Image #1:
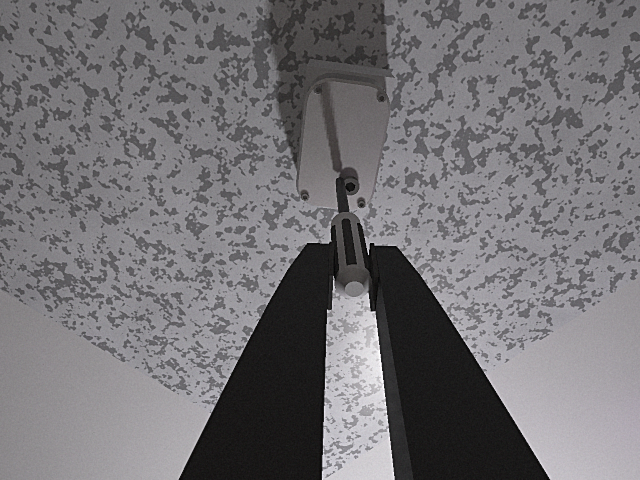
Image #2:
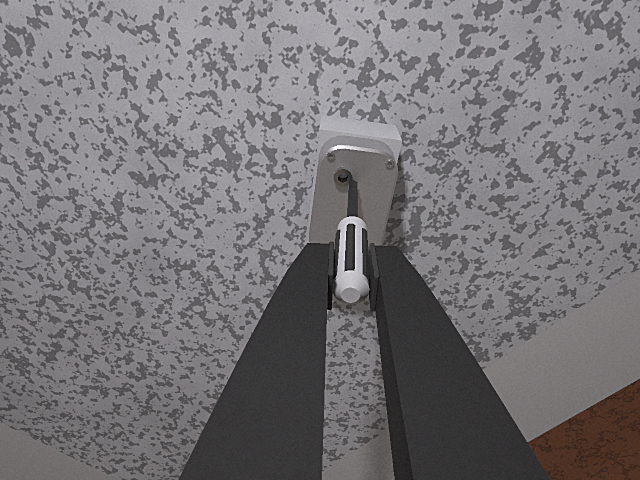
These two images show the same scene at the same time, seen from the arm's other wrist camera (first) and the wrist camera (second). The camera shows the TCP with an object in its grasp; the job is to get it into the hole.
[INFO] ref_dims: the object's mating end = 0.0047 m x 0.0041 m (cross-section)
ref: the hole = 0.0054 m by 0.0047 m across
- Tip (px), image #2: (353, 184)

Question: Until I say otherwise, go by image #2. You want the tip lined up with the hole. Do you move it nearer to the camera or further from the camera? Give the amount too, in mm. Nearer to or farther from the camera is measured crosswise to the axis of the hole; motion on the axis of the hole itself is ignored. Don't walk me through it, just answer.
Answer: Nearer, 3.6 mm

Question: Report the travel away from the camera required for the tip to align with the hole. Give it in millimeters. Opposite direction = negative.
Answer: -3.6
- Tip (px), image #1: (339, 181)
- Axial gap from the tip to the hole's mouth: 0.2 mm
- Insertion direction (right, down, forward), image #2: [0.04, -0.49, 0.87]

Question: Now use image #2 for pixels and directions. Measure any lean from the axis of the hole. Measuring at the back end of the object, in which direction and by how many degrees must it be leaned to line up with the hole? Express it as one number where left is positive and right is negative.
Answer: -2°
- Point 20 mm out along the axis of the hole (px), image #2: (343, 194)

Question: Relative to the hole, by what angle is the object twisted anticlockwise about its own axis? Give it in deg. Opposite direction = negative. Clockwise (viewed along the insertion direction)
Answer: 6
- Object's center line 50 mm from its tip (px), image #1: (346, 228)
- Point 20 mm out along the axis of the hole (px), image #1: (351, 203)
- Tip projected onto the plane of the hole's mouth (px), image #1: (339, 180)
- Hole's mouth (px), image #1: (350, 187)
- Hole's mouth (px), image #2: (342, 177)
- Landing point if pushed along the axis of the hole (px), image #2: (353, 184)

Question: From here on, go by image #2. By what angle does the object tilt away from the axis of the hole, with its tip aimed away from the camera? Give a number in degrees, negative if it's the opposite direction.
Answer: 0

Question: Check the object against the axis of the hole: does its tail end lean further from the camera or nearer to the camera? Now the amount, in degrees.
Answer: 0 deg

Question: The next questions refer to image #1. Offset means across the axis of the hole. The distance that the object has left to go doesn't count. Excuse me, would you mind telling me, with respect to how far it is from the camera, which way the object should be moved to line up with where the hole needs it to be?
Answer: Farther from the camera

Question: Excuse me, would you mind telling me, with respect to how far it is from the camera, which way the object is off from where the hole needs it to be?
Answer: Too near the camera
